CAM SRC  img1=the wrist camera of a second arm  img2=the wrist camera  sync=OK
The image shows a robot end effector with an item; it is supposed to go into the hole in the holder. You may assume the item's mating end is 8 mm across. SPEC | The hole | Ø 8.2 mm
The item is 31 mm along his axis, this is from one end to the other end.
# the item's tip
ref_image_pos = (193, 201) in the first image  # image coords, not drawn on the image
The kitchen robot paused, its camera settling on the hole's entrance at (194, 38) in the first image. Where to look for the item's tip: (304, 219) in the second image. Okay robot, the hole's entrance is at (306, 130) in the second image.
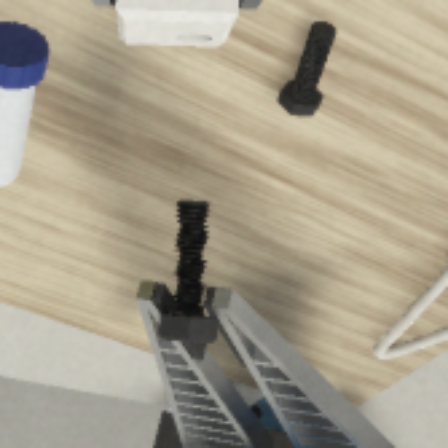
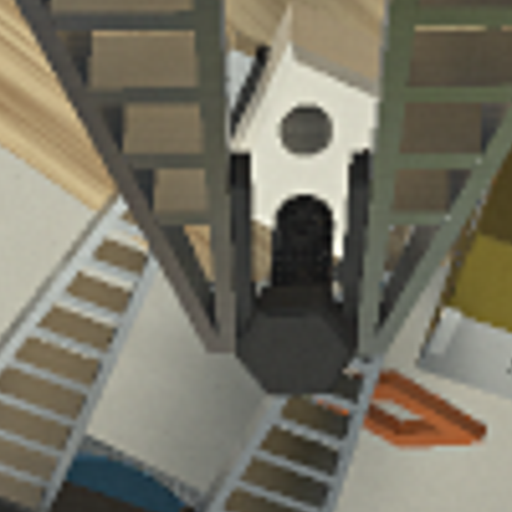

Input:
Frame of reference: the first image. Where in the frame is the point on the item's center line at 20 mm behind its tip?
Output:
(189, 290)
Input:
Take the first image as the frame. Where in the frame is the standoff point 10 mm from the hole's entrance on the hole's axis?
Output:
(192, 81)
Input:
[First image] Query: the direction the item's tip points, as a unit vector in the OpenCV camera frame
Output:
[0.06, -0.99, 0.13]
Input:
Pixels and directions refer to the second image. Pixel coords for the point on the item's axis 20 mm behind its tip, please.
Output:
(299, 304)
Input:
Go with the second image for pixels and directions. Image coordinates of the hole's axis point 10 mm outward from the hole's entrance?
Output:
(305, 158)
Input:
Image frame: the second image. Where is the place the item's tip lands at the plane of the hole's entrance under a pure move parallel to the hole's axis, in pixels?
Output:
(306, 108)
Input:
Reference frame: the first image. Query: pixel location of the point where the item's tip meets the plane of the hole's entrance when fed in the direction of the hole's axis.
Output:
(200, 41)
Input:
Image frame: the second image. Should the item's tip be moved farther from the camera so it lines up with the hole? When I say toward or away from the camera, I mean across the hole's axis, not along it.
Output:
Yes
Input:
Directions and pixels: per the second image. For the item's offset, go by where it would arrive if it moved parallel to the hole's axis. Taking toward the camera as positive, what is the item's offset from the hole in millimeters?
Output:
3.5 mm
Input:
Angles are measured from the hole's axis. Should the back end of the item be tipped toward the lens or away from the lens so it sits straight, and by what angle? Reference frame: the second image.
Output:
Toward the lens, 4°
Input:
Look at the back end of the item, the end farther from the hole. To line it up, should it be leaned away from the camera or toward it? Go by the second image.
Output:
Toward it
